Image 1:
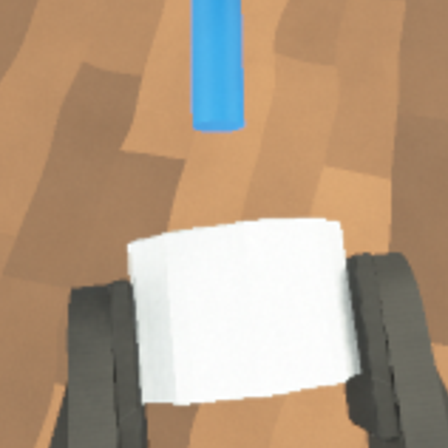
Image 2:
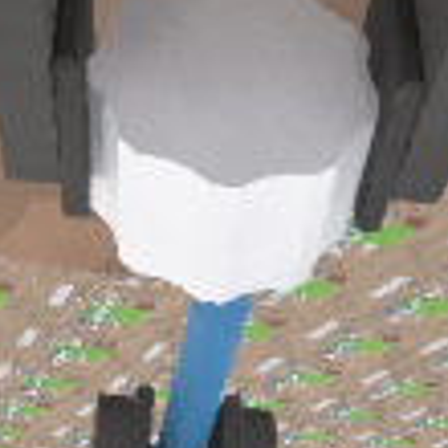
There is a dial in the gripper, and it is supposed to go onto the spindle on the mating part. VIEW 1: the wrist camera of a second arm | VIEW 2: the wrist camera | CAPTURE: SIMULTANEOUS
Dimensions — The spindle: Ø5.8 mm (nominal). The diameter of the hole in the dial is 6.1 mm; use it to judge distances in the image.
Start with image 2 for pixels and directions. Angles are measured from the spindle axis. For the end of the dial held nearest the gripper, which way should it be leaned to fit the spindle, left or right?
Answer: right

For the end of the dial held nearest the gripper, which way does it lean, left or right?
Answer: left

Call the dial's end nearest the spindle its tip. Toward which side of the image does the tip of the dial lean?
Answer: Right

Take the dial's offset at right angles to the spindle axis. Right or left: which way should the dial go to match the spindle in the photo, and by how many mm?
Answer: Right, 2.6 mm

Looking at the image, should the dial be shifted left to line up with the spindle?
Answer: No

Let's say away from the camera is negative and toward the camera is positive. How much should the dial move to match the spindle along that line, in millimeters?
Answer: +3.5 mm

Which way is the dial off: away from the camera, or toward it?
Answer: away
